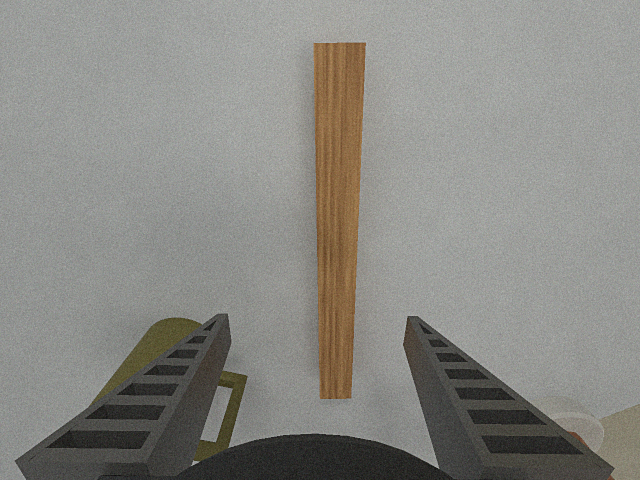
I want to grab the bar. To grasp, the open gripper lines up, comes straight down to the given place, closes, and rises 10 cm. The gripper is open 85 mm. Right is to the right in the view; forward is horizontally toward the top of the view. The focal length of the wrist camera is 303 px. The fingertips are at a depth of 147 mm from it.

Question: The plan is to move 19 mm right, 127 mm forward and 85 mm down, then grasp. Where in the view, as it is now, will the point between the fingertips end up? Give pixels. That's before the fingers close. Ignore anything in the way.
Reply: [351, 53]

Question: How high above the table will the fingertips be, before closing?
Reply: 8 mm

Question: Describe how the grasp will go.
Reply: It's held firmly, and lifts cleanly.

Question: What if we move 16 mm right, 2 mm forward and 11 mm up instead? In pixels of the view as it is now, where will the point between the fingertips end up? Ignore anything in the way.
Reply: [352, 342]
